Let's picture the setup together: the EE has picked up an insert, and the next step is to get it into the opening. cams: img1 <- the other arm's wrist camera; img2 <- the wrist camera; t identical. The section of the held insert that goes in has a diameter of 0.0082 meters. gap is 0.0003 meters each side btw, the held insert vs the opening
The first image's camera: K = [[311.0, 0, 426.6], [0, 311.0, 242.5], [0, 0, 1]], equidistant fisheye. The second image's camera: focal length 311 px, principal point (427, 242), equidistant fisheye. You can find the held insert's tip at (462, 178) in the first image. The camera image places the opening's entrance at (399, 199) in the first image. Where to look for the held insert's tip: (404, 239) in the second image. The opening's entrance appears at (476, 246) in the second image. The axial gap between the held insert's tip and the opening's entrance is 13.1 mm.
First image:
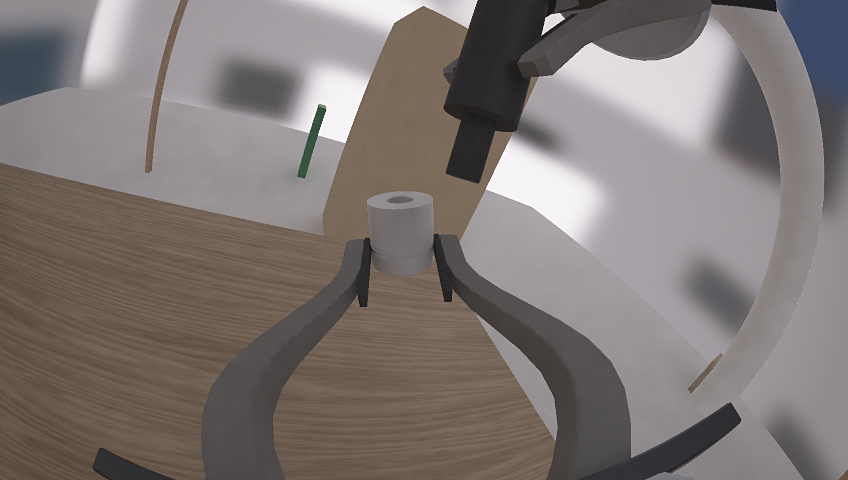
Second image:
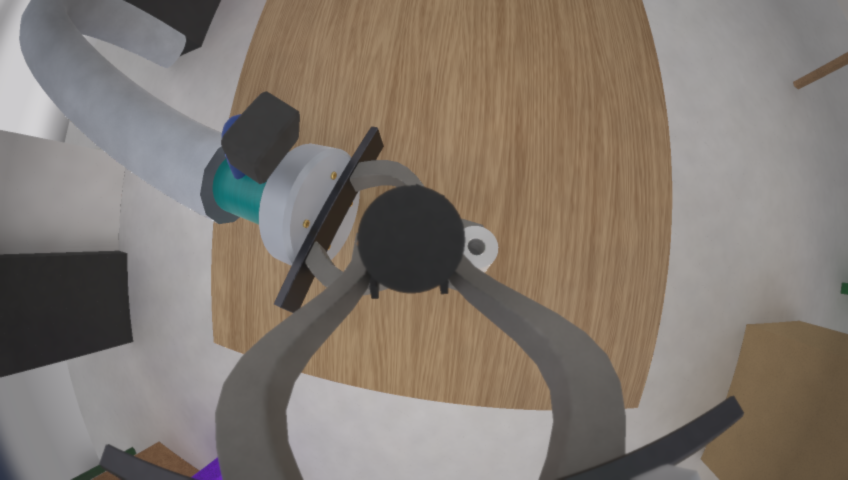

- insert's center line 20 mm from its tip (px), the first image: (486, 98)
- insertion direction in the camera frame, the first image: [0.02, 0.92, 0.40]
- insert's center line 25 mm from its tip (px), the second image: (405, 239)
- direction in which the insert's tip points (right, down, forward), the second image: [-0.09, -0.01, 1.00]
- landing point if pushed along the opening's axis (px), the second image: (405, 249)
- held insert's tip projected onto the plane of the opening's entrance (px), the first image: (461, 231)

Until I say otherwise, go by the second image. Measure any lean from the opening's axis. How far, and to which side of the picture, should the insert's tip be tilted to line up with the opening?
8.0° to the right

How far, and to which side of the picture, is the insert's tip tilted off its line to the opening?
8.0° to the left

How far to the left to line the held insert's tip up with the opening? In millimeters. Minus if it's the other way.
-33.3

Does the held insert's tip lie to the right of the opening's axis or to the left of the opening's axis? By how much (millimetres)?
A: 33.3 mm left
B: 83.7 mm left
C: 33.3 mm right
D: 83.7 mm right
A

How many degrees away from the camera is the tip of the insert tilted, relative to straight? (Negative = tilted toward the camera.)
19.9°

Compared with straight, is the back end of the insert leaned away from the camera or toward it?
Toward the camera

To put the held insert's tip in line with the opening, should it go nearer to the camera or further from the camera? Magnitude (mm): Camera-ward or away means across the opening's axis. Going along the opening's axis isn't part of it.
10.3 mm further

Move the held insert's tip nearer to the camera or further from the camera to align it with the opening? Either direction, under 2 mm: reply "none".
further

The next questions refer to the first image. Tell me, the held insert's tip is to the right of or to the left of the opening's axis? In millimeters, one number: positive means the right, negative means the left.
+17.0

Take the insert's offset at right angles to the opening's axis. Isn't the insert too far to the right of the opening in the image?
Yes
